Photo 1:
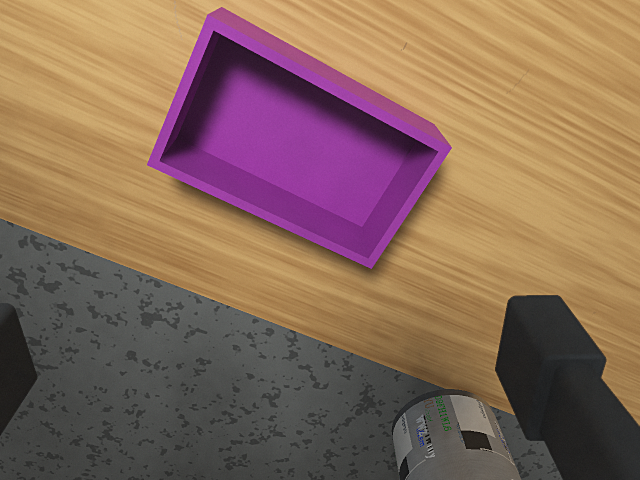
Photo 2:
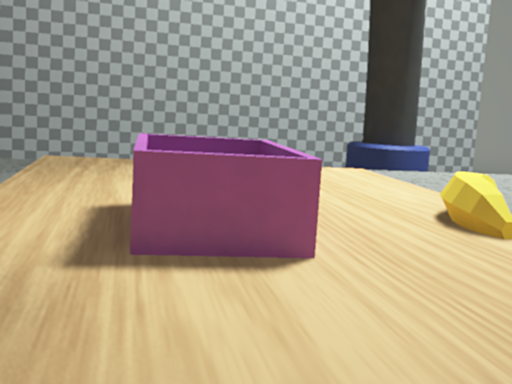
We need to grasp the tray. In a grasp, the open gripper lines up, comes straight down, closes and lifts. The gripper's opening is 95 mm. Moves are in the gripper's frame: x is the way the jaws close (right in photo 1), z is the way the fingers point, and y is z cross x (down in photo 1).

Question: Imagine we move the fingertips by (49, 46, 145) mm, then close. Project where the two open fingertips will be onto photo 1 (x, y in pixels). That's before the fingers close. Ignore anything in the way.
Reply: (295, 225) and (491, 223)

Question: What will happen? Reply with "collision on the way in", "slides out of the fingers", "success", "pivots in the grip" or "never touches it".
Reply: collision on the way in
